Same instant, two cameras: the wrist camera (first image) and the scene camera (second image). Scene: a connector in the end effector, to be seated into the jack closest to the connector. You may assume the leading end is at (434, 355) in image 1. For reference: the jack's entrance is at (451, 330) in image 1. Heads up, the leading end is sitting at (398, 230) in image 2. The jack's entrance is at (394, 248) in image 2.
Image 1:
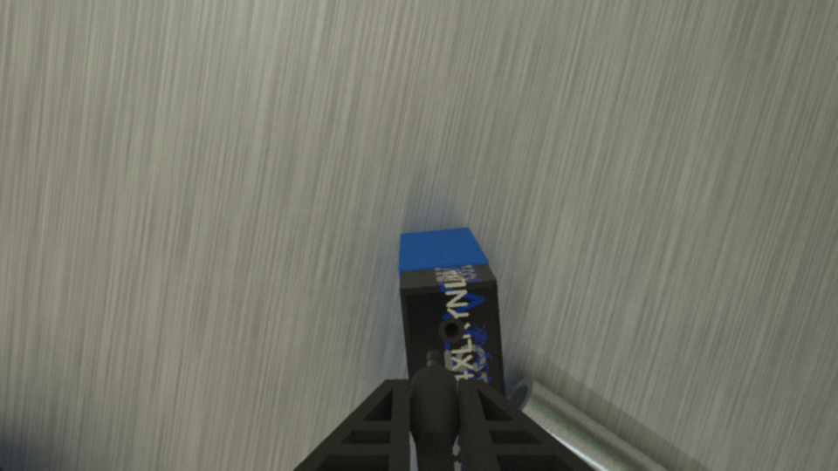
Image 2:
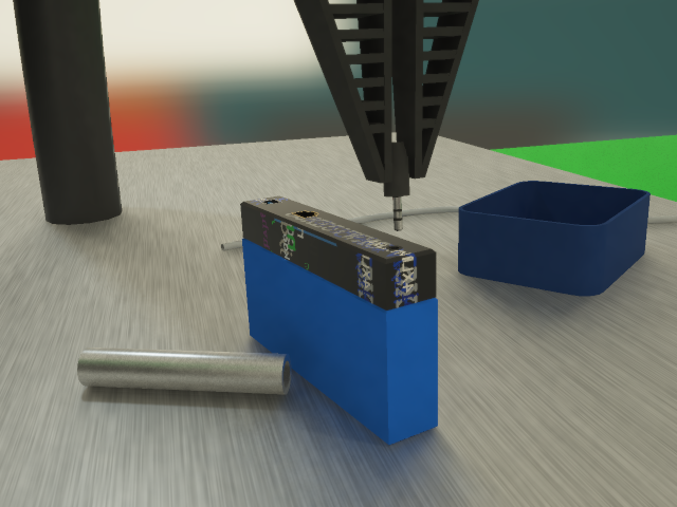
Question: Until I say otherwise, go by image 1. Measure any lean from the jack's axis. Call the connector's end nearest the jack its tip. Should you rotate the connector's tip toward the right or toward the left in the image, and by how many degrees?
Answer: Toward the left, 3°
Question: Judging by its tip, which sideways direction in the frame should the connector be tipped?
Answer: Left
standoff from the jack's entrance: 5.4 mm
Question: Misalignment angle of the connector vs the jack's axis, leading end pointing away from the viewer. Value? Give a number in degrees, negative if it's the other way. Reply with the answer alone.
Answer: -7
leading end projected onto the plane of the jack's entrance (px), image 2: (398, 243)
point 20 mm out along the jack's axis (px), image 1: (458, 360)
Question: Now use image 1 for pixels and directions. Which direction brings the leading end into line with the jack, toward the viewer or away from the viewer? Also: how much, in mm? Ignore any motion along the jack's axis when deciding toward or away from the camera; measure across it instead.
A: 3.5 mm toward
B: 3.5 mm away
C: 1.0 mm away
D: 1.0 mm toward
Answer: A
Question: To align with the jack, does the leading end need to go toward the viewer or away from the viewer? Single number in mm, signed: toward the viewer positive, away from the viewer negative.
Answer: 3.5
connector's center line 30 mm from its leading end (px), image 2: (395, 154)
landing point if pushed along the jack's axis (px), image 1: (433, 347)
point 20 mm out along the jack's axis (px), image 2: (393, 198)
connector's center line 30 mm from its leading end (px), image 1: (434, 430)
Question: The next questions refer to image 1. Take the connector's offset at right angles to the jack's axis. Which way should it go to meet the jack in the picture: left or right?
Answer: Right
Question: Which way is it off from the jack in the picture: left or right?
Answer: Left
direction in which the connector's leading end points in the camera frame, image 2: [0.06, 0.99, 0.16]
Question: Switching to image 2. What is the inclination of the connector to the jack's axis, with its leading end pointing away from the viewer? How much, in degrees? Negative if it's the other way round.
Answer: -7
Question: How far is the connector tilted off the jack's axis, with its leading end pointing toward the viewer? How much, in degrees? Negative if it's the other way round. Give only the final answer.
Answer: 7
